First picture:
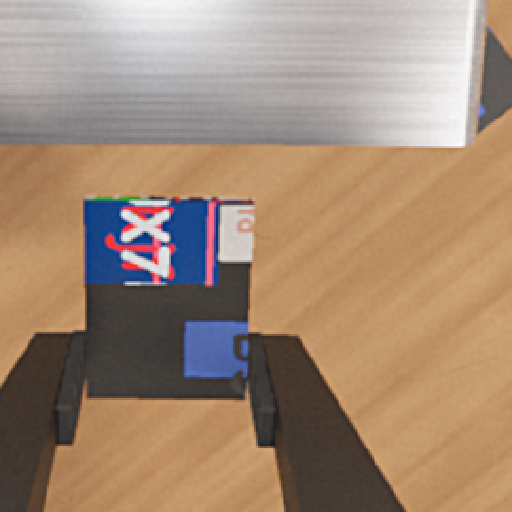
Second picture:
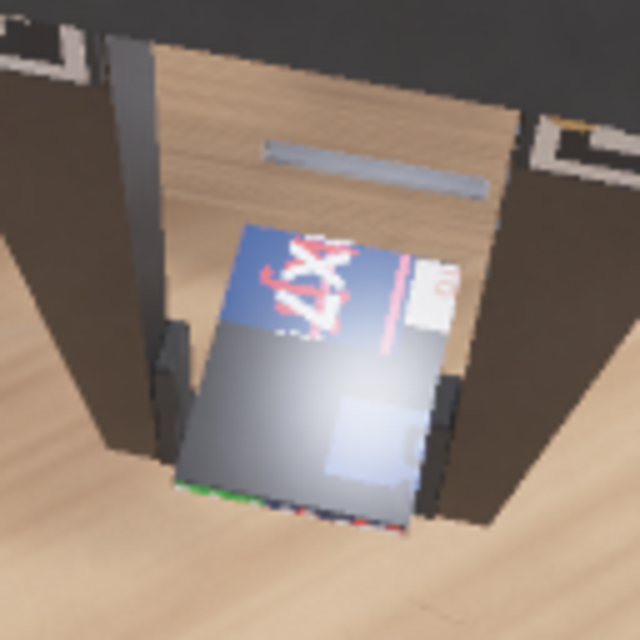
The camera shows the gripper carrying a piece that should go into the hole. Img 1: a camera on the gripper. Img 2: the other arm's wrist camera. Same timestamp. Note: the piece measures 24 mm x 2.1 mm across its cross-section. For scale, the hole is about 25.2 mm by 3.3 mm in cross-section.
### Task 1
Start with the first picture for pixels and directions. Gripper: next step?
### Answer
Move the piece 1 mm farther from the camera. Then push it straight in.
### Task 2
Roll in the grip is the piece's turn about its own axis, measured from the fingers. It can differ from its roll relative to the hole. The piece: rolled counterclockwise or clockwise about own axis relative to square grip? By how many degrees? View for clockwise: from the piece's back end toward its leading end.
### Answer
0 degrees
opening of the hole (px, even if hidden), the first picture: (172, 113)
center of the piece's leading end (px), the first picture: (169, 199)
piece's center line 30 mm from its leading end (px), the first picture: (166, 385)
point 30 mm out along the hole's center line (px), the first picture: (171, 311)
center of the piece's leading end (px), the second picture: (352, 248)
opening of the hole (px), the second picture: (374, 170)
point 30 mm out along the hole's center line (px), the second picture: (323, 393)
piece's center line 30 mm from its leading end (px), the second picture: (293, 491)
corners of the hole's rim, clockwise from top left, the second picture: (266, 141), (485, 181), (482, 198), (265, 159)
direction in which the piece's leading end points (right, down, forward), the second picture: [0.21, -0.83, 0.52]
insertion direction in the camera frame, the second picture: [0.19, -0.82, 0.55]
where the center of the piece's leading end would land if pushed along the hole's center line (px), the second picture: (372, 163)
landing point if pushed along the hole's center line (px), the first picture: (169, 115)
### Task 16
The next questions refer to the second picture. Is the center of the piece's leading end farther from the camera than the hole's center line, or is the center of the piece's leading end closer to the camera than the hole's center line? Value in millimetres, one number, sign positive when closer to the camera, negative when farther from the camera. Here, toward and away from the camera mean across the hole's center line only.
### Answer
+1
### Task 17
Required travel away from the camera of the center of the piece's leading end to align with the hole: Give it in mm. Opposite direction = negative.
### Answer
+1
